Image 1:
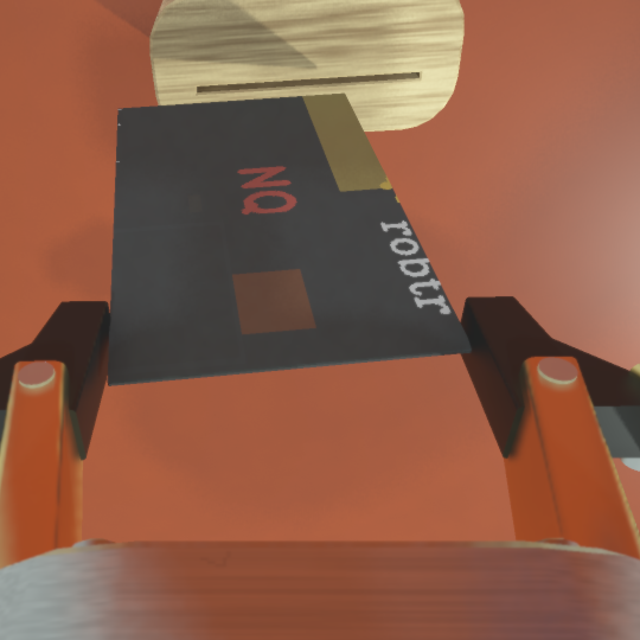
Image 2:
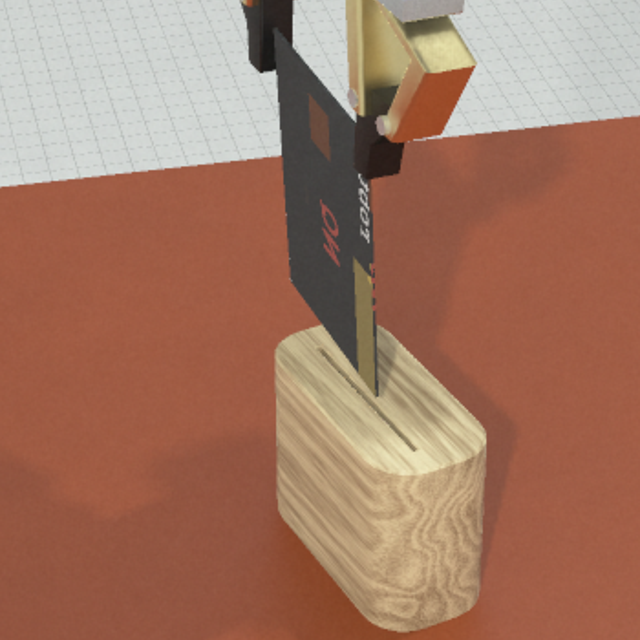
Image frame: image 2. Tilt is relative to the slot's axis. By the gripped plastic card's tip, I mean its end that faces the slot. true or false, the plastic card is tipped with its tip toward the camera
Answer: false
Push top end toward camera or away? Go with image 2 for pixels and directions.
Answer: away
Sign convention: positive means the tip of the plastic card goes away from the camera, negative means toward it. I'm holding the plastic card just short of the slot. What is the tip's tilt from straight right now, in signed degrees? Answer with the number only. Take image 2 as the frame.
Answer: 8.5
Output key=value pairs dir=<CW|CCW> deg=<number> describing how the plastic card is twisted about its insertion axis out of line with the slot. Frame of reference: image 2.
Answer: dir=CW deg=2.4
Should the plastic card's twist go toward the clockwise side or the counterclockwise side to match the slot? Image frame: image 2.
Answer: counterclockwise
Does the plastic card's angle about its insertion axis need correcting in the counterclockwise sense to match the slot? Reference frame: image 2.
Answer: Yes.
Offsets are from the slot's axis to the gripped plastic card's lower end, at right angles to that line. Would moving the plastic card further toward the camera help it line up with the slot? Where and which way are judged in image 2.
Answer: Yes
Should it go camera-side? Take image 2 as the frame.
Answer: Yes.
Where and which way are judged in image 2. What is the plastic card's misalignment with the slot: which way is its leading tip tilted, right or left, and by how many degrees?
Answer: Right, 2.1 degrees
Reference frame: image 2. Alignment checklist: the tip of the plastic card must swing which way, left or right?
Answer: left
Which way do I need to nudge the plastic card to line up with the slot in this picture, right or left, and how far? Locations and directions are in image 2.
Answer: Right, 9.1 mm
